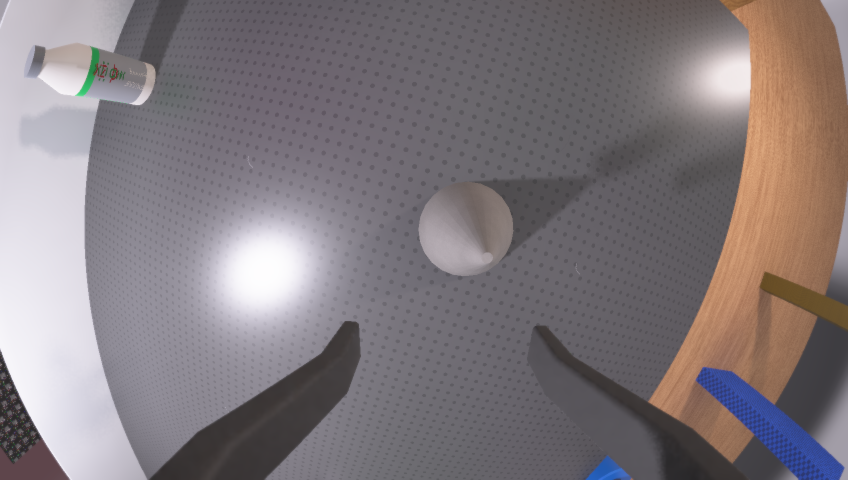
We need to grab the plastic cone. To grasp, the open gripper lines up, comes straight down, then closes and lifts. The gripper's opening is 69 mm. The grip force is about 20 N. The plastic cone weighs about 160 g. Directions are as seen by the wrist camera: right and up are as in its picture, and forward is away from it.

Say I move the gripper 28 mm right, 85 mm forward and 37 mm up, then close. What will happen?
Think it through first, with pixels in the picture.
Open fingertips: (427, 245) and (528, 249)
Their height above the table: 60 mm
Way in: clear.
The fingers overlap it by 33 mm from their tips.
Width at the pads: 32 mm
Once gripped, the pads press on it about 20° from head-on.
Weight: about 160 g
Center of mass: (470, 235), 2 mm horizontally from the middle of where it's gripped
The pads can hold that.
Answer: It's held firmly, and lifts cleanly.

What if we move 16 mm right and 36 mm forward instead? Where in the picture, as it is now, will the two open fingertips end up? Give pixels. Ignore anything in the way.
(405, 319) and (536, 320)

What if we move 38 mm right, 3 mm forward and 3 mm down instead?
(455, 347) and (603, 340)

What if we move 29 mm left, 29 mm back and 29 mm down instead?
(274, 430) and (467, 449)

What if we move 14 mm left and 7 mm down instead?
(326, 354) and (495, 362)

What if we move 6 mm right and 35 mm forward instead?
(384, 319) and (518, 321)

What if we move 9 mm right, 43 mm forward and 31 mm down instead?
(394, 369) and (516, 369)

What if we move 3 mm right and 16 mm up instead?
(366, 303) and (539, 307)
